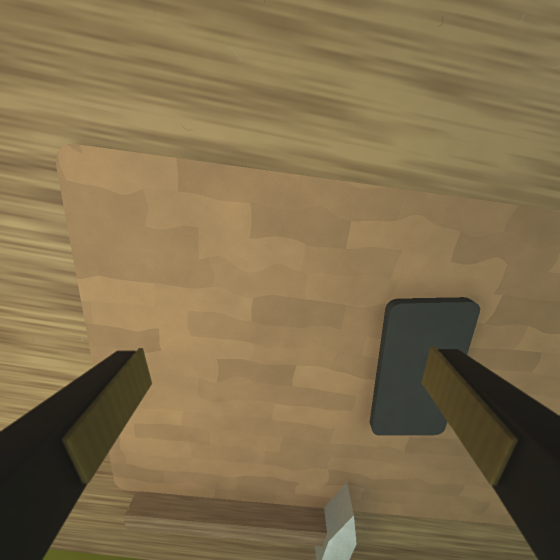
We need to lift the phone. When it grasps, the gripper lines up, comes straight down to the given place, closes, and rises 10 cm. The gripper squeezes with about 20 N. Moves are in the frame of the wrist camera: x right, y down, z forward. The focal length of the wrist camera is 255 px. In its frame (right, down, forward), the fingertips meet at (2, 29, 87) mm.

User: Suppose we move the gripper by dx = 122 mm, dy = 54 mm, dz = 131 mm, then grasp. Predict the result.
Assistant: It's held firmly, and lifts cleanly.

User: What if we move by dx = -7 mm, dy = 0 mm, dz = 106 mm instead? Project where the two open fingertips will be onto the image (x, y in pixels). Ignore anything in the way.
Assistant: (210, 318) and (335, 318)

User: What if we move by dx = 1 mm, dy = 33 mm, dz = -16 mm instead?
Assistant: (123, 500) and (461, 502)
